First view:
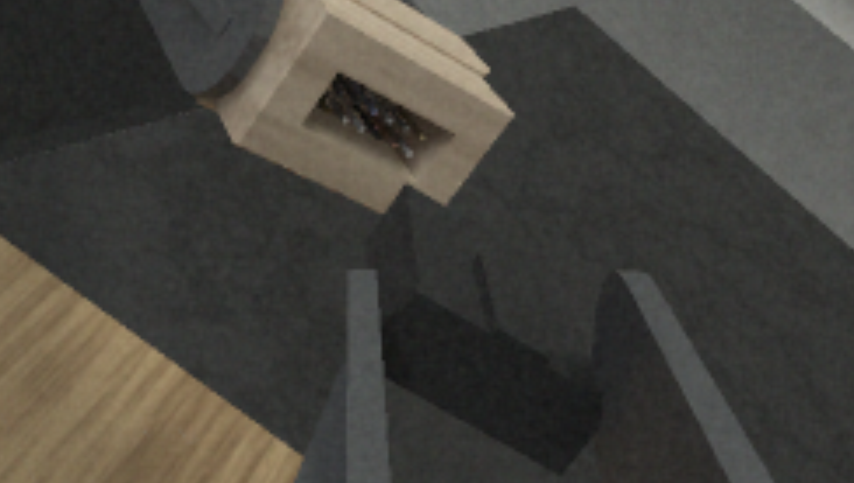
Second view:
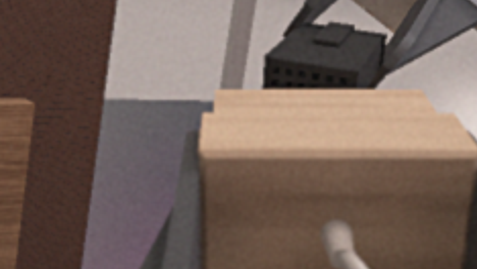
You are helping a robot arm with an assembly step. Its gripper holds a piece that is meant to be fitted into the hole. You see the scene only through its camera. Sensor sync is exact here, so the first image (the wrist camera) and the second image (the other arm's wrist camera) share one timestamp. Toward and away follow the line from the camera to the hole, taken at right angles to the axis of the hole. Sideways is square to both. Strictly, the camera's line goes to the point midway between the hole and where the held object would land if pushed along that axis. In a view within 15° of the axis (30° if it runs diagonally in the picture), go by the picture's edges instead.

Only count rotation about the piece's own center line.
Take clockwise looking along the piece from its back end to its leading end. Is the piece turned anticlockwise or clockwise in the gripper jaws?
clockwise
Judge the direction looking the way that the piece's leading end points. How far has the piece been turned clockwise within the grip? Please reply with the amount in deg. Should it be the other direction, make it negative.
32
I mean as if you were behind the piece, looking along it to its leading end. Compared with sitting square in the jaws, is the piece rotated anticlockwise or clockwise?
clockwise
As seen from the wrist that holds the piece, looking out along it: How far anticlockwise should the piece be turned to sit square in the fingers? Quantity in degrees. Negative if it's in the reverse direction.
32
